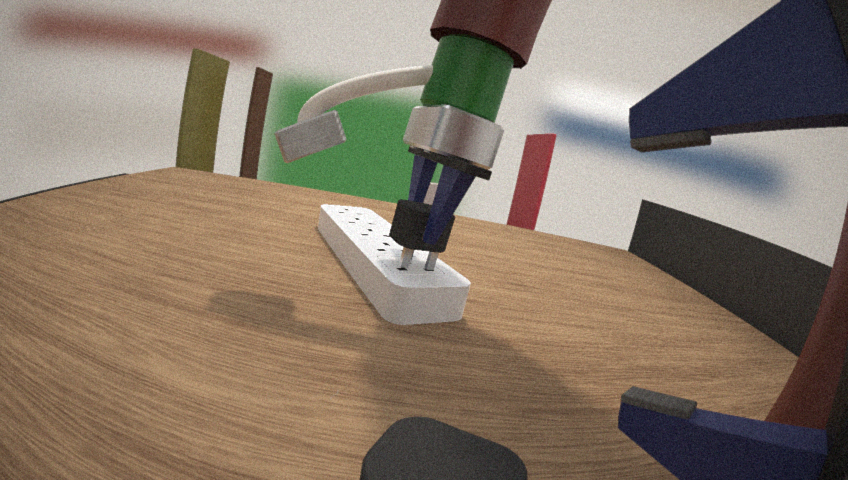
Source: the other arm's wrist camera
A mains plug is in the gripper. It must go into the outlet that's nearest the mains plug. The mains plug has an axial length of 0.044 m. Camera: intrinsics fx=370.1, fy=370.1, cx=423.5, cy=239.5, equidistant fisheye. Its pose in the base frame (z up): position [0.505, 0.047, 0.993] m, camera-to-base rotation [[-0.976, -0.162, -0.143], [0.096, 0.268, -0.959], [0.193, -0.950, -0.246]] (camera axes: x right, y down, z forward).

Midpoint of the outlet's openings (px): [410, 264]
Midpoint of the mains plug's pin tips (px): [410, 263]
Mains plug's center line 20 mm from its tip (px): [417, 238]
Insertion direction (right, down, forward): [-0.19, 0.95, 0.25]
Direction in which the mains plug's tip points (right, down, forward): [-0.27, 0.93, 0.25]
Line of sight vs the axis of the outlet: 72°
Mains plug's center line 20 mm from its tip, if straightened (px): [415, 238]
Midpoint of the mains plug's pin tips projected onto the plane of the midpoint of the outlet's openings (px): [410, 265]
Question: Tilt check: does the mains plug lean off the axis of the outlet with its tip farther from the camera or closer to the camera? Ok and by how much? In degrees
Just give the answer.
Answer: 0°
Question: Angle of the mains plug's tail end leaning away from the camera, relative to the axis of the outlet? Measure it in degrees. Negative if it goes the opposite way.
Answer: 0
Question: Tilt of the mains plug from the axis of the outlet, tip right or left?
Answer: Left
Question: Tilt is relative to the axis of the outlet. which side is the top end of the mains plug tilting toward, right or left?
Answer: right
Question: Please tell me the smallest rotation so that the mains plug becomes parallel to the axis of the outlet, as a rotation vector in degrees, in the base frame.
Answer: [1, 5, 0]
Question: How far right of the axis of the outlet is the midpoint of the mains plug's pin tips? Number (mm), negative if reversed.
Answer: 0
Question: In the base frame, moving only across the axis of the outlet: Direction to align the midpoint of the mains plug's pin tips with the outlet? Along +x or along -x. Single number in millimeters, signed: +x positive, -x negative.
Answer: 0
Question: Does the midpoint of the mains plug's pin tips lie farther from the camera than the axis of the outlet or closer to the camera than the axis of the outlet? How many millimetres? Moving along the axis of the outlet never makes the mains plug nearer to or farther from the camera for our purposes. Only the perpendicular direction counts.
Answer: Unclear from this view: probably between 6 mm closer and 5 mm farther. I'd look again from closer, or from another side.
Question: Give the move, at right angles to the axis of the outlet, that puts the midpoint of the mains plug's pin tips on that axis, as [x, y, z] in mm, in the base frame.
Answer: [0.2, -0.5, 0.0]
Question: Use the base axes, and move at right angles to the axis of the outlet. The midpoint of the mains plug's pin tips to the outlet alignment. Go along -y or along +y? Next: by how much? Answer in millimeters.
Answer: Unclear from this view: somewhere between 8 mm -y and 3 mm +y. I'd look again from closer, or from another side.
